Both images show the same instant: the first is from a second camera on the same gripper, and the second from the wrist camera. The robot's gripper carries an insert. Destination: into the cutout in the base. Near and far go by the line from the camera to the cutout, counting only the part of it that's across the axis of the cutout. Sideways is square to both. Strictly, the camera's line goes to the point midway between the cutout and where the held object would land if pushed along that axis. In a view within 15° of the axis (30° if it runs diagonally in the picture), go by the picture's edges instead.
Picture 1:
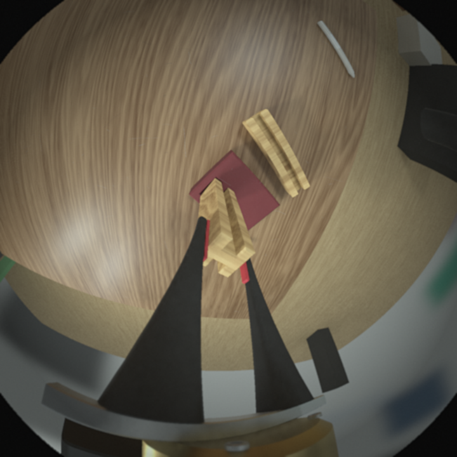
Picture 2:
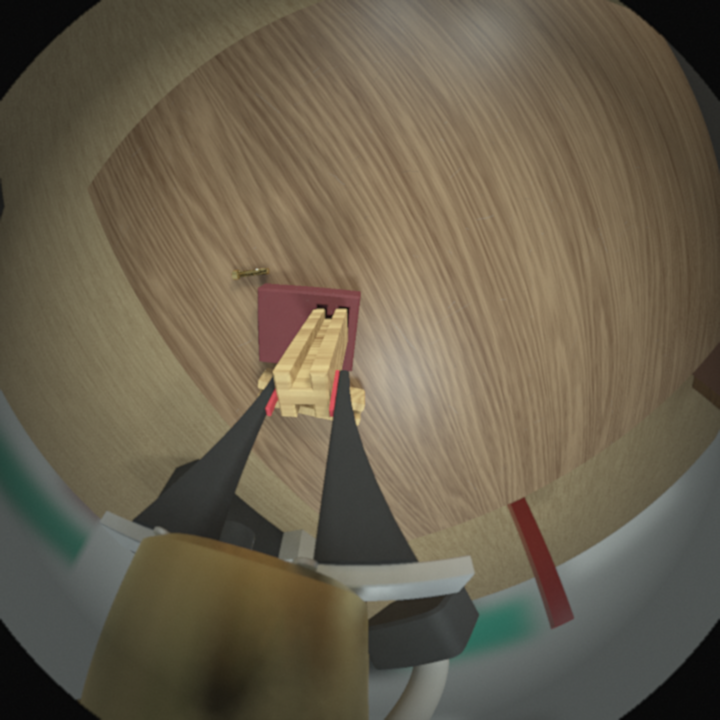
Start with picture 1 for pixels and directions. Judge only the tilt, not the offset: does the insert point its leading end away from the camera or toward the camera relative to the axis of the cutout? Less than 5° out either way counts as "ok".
ok
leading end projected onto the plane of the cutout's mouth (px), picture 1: [217, 192]
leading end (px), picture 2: [331, 324]
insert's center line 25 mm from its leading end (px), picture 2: [326, 335]
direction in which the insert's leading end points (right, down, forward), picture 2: [0.04, -0.45, 0.89]
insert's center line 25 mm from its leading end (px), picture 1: [218, 203]
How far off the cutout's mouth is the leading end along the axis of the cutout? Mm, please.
Unclear at this size: probably 0 to 19 mm. A closer look would settle it.
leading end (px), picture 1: [217, 193]
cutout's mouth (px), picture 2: [331, 321]
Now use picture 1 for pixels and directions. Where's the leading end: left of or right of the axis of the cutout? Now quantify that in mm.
right, 1.0 mm
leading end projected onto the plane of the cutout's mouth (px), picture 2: [331, 323]
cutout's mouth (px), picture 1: [216, 193]
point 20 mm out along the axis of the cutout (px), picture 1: [216, 200]
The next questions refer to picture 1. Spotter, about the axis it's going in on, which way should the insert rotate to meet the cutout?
Clockwise
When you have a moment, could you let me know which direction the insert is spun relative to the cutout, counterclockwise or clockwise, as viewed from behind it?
Counterclockwise
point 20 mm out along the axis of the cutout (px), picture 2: [328, 329]
